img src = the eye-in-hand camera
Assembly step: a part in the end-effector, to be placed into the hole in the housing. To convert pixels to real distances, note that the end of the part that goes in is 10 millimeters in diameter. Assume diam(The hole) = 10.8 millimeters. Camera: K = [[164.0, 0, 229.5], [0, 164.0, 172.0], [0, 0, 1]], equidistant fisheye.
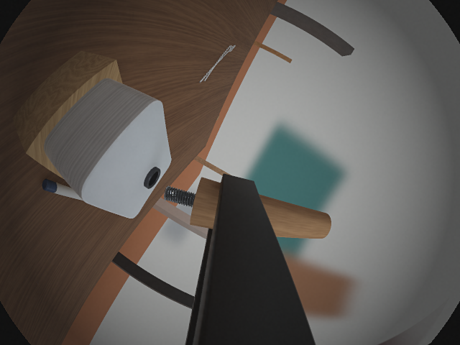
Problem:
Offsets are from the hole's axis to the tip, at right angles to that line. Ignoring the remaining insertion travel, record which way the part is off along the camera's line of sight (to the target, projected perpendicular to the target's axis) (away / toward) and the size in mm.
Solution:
Away, 2.9 mm

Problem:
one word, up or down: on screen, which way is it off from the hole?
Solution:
down

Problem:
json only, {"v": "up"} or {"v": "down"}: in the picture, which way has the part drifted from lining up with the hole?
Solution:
{"v": "down"}

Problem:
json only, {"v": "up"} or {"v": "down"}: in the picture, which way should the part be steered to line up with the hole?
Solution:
{"v": "up"}

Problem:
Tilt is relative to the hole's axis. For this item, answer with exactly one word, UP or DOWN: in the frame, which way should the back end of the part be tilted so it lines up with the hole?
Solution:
DOWN
